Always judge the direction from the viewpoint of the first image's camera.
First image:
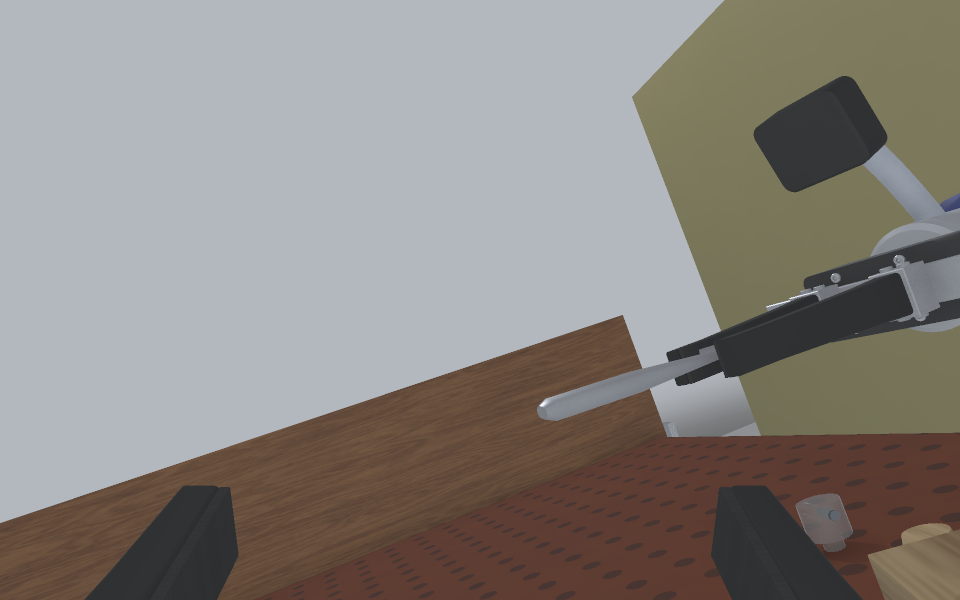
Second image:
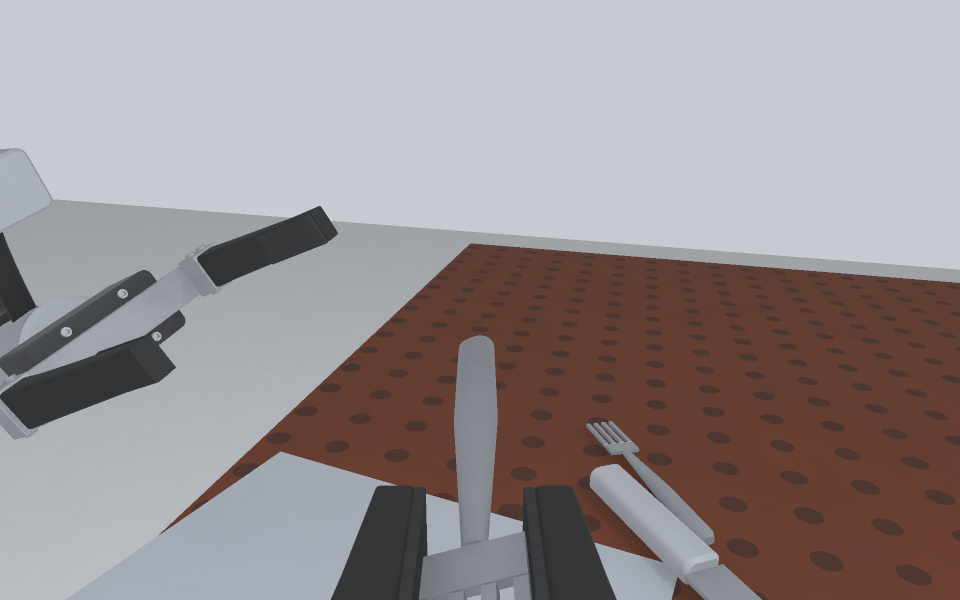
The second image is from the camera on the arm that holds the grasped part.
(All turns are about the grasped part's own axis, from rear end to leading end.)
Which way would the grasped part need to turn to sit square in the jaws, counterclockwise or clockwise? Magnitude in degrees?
17.4° counterclockwise
